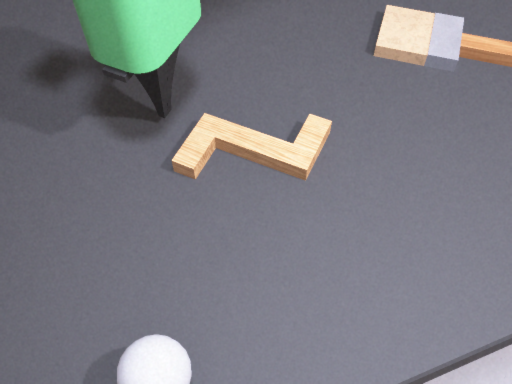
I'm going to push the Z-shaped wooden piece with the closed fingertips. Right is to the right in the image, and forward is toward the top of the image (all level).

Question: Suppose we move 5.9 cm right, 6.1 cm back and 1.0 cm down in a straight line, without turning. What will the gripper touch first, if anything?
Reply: The Z-shaped wooden piece
